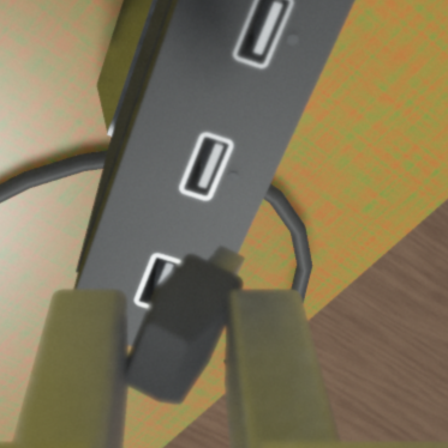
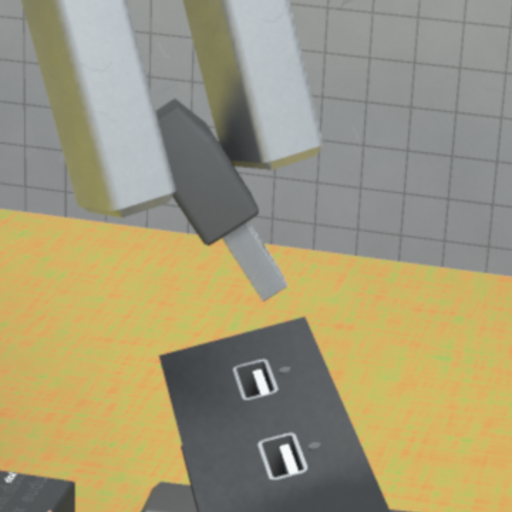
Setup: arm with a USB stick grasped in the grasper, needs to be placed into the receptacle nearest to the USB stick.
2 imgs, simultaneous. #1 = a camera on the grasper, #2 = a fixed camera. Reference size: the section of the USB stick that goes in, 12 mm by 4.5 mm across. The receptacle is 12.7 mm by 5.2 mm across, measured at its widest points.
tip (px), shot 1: [219, 281]
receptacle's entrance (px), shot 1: [205, 166]
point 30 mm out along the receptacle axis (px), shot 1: [197, 261]
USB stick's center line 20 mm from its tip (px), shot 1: [181, 329]
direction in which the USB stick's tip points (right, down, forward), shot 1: [0.31, -0.27, 0.91]
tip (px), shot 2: [272, 285]
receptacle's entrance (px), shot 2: [282, 456]
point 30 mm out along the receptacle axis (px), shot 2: [242, 290]
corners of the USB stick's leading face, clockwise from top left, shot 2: [256, 285], [280, 269], [288, 286], [263, 302]
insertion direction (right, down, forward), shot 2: [0.21, 0.86, 0.46]
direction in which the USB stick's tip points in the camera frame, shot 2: [0.53, 0.80, 0.29]
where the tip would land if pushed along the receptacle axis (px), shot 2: [311, 455]
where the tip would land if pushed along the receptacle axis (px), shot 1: [224, 183]
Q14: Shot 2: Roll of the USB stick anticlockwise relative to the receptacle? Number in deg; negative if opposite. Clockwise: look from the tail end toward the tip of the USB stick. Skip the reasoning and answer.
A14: 0.4
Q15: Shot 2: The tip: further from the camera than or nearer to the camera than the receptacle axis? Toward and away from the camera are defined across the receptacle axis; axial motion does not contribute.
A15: nearer
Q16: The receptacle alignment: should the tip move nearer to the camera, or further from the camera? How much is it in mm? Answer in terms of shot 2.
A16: 2.0 mm further
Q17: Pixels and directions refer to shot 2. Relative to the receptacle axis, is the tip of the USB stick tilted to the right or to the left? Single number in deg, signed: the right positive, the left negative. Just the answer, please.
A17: 19.1
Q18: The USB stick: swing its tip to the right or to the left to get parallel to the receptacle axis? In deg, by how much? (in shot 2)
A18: 19.1° left
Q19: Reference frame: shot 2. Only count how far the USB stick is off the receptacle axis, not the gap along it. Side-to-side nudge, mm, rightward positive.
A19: -4.6 mm
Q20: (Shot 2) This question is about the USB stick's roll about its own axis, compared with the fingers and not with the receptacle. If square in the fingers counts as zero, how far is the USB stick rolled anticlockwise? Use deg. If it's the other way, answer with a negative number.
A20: -21.2
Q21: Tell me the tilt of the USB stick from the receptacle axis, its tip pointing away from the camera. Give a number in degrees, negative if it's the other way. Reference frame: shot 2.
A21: -9.7
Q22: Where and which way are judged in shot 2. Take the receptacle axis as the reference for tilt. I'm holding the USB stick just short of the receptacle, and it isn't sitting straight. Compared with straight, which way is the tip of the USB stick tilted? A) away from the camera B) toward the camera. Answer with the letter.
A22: B
